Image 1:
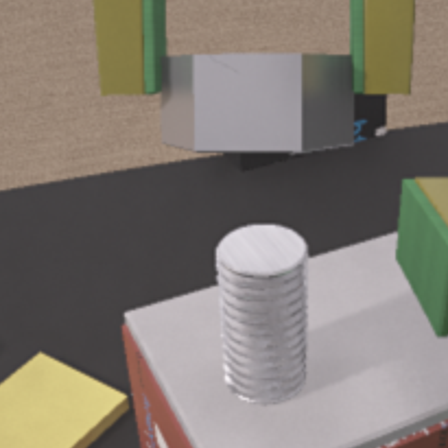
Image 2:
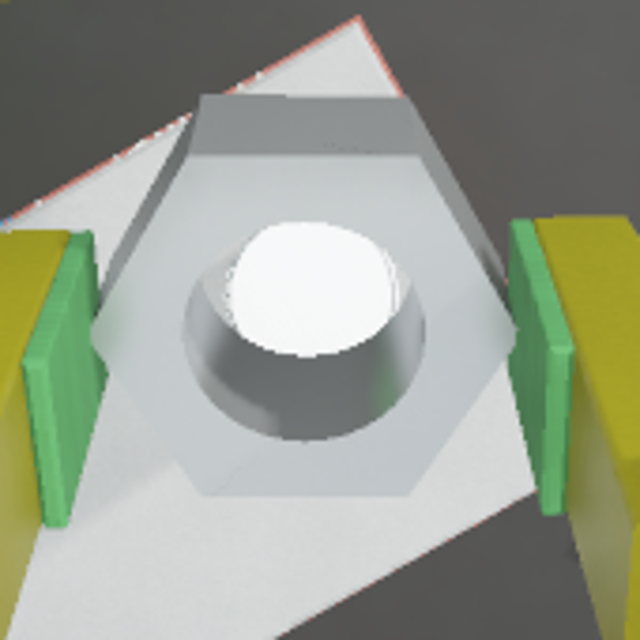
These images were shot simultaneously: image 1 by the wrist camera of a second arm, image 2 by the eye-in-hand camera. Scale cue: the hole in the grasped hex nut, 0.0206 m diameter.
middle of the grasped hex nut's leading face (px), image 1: [256, 143]
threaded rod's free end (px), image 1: [262, 247]
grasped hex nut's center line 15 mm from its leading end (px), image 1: [255, 65]
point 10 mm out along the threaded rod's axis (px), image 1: [260, 207]
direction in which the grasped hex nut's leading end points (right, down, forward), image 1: [0.02, 0.97, 0.23]
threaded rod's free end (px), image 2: [311, 296]
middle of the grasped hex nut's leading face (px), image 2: [306, 258]
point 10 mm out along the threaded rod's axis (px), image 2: [310, 300]
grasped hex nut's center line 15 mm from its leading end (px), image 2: [304, 326]
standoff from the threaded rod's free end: 27.1 mm
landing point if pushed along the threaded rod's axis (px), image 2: [310, 253]
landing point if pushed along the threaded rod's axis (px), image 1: [261, 260]

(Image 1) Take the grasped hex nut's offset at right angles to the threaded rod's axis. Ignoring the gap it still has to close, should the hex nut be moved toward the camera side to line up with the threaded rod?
No

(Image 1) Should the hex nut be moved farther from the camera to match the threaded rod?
Yes

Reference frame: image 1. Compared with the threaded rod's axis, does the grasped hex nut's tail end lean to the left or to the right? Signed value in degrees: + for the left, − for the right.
-2

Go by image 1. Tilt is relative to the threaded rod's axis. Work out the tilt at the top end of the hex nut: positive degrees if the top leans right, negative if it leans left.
+2°

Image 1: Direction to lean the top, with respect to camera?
Toward the camera.

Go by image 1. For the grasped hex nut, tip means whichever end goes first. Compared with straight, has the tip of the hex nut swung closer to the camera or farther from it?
closer

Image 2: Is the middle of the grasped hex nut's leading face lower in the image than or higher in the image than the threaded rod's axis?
higher

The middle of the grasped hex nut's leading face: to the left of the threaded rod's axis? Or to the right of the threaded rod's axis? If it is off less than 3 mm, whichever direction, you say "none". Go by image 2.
none

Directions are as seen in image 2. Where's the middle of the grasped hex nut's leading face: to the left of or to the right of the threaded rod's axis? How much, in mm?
left, 0.1 mm
